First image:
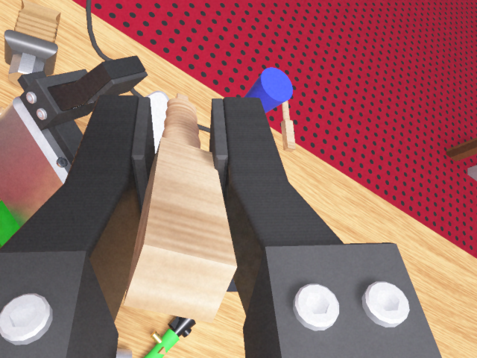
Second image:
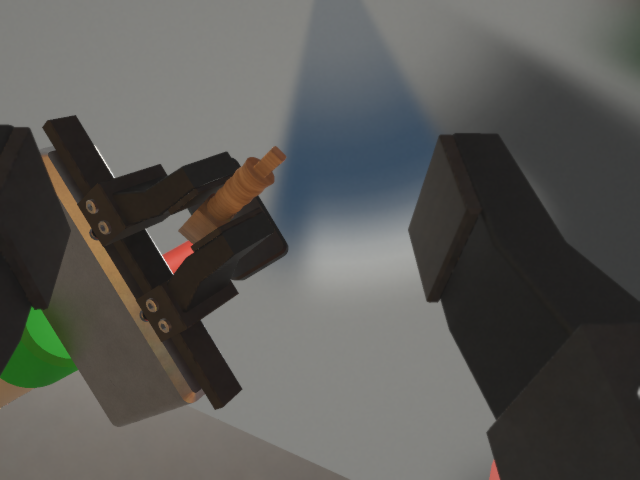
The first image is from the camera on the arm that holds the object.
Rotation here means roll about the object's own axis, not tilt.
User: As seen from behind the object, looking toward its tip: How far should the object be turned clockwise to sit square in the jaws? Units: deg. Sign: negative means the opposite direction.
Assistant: -18
